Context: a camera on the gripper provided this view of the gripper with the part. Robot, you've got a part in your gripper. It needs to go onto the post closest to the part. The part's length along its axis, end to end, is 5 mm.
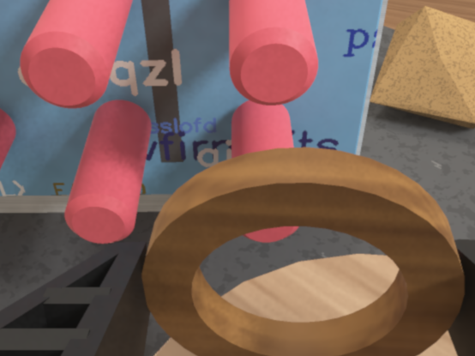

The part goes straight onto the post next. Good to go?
No. Tilt the part's back end 4.7° right, pivoting on its leading end. Then slide it straight on.
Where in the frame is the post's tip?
(274,74)
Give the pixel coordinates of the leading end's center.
(296,263)
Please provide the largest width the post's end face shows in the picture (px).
67 px
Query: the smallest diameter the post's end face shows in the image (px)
58 px
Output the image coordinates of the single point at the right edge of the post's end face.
(307,69)
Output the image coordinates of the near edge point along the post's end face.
(270,43)
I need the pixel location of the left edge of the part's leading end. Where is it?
(155,267)
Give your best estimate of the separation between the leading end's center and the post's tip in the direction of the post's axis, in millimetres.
45.6 mm
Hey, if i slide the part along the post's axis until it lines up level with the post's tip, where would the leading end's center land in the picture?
(274,62)
